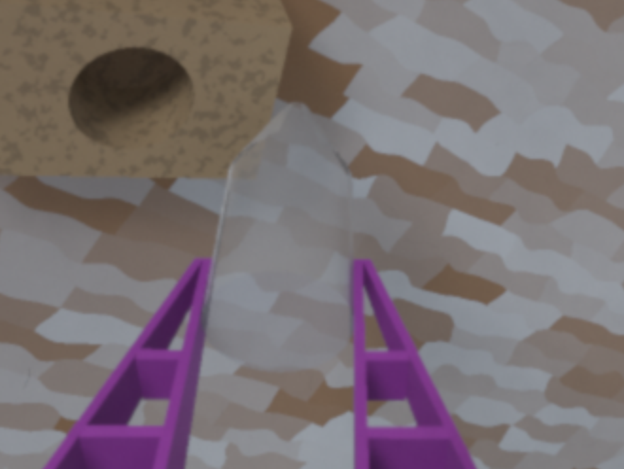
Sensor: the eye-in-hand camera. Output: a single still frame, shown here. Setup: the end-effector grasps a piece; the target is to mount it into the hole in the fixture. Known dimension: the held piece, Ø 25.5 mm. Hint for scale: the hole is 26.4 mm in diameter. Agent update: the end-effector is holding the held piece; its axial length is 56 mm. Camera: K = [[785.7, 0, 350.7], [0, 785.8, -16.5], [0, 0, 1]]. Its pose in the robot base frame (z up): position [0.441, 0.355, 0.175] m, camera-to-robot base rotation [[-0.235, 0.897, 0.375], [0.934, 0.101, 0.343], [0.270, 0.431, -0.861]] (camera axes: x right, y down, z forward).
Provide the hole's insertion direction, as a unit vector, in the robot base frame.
[0.00, 0.00, -1.00]
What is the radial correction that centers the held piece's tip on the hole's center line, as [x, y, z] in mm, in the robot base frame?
[0.1, -36.4, 0.0]
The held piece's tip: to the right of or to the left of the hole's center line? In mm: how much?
34 mm right
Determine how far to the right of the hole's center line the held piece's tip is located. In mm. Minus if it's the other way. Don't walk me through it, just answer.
+34
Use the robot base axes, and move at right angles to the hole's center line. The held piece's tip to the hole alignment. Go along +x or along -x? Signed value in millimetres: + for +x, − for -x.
0
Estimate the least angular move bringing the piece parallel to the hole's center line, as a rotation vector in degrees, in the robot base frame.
[-14, -6, 0]
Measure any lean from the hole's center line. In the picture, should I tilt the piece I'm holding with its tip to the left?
Yes
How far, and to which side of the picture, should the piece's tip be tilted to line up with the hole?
15° to the left
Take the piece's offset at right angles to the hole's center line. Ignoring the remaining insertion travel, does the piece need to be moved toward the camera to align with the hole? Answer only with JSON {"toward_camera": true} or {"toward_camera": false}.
{"toward_camera": true}
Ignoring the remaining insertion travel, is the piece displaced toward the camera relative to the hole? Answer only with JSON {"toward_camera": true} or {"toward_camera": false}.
{"toward_camera": false}
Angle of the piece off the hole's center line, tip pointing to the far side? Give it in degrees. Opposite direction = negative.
-1
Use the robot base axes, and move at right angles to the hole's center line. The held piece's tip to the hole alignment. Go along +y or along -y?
-y
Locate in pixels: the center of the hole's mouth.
[132, 99]
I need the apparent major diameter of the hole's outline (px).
126
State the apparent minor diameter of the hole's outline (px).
101
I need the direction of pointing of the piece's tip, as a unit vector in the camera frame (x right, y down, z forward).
[-0.01, -0.49, 0.87]
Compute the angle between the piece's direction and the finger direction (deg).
0
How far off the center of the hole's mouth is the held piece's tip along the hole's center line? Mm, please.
3 mm
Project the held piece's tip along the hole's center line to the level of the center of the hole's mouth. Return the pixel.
[294, 107]
